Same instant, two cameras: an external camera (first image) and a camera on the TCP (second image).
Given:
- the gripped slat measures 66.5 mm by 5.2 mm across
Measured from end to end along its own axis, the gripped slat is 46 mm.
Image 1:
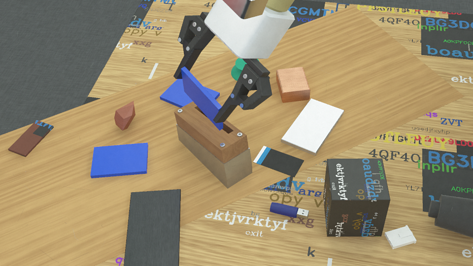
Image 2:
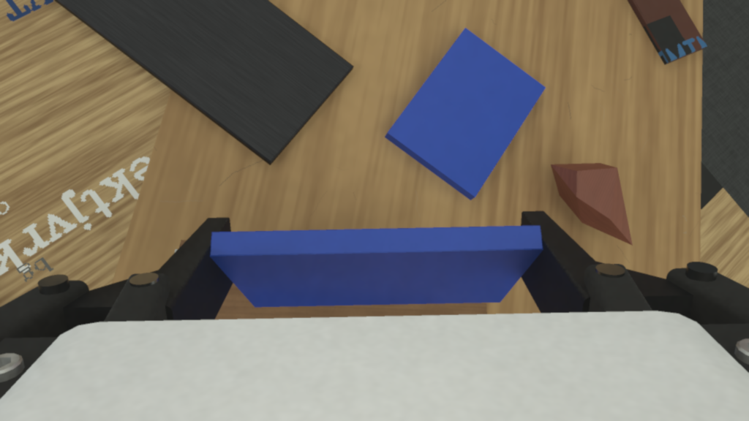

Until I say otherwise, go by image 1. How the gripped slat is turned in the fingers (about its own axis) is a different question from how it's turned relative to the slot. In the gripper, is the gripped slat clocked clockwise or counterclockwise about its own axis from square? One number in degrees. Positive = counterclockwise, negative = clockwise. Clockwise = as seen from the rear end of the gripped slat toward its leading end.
0
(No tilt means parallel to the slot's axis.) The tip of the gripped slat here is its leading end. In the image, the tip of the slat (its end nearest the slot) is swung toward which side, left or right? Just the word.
left
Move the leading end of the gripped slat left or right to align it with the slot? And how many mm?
right, 9.2 mm
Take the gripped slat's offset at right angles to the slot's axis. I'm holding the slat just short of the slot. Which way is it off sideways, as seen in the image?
Left.
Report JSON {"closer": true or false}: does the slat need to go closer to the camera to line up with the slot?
{"closer": false}
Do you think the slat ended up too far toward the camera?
Yes
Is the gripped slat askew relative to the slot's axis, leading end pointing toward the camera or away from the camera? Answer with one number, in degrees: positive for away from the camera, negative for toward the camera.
+22
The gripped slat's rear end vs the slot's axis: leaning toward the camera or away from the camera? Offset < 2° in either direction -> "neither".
toward
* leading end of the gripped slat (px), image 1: (203, 109)
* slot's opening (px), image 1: (213, 118)
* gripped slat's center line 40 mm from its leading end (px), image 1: (201, 90)
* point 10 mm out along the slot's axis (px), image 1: (212, 112)
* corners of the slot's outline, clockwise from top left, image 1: (194, 107), (199, 104), (233, 130), (228, 133)
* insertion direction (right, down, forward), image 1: [0.12, 0.75, 0.65]
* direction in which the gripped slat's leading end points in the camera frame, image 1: [-0.01, 0.48, 0.88]
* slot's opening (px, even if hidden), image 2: (353, 337)
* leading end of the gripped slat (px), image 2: (377, 295)
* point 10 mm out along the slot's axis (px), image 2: (365, 336)
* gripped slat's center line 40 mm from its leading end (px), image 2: (376, 250)
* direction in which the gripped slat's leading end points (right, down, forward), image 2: [0.01, 0.38, 0.93]
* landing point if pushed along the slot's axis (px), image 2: (354, 302)
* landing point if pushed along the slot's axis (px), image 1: (206, 122)
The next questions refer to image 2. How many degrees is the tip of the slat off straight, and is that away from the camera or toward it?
19°, away from the camera
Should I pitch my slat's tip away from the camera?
No.
